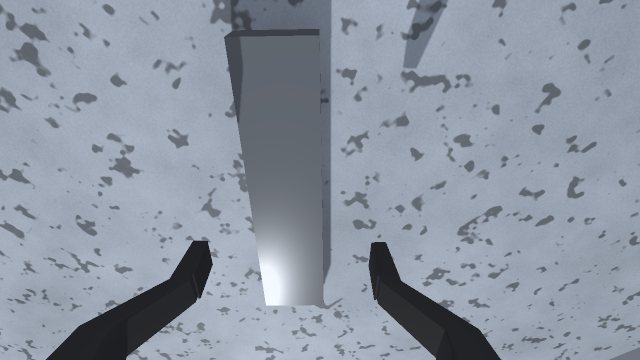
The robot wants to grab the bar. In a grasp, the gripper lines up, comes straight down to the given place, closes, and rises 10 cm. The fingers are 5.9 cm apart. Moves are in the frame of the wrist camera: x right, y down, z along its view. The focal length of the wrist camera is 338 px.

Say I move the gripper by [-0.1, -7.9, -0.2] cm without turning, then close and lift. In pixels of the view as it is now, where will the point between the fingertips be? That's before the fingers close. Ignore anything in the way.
[286, 37]

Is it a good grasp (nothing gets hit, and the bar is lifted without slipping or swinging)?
Yes

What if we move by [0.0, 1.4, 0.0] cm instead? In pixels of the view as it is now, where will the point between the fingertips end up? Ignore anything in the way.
[290, 290]

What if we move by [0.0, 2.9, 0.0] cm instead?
[290, 331]
